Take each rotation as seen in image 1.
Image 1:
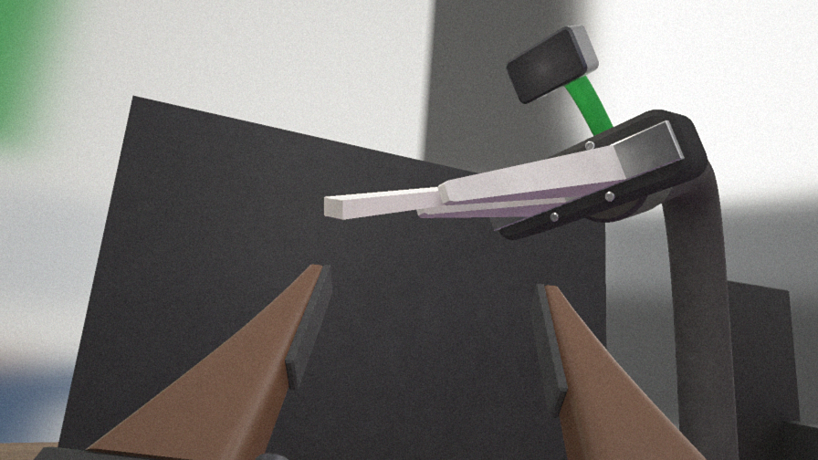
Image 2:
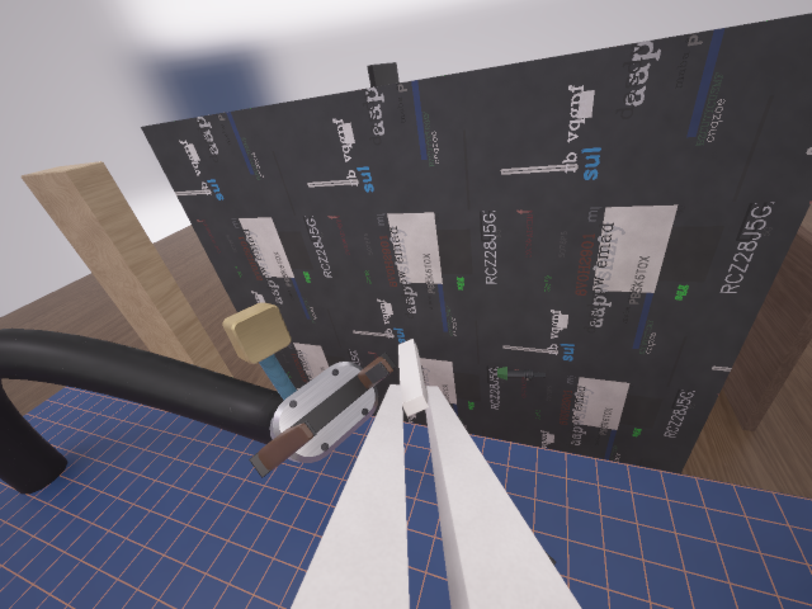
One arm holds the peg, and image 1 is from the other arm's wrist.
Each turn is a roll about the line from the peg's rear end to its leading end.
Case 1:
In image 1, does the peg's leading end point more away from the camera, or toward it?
toward

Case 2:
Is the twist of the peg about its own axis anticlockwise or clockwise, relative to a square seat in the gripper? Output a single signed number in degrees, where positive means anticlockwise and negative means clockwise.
-27
